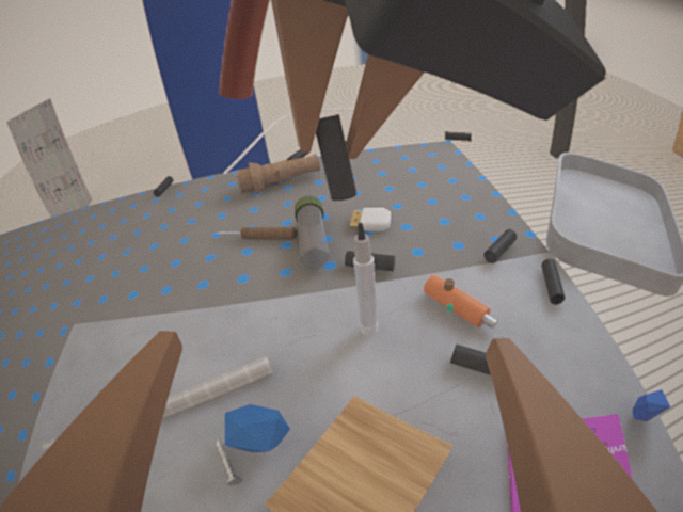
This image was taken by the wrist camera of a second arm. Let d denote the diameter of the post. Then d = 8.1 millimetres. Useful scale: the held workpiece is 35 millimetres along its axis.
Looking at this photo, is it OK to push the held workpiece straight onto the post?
Not yet. Tilt the held workpiece's tail end 6° right and 15° closer to the camera, pivoting on its bottom. Move the held workpiece 6 mm right and 4 mm farther from the camera. Then guide it straight on.

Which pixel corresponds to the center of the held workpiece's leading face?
[344, 197]

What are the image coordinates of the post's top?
[360, 223]

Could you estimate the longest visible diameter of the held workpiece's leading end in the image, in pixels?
27

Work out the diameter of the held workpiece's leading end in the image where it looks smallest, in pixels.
7

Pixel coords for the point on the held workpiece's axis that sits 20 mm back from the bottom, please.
[333, 152]

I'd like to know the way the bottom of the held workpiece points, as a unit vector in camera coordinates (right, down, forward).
[0.22, 0.89, 0.40]

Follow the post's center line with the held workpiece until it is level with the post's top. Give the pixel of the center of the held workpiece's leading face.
[348, 229]
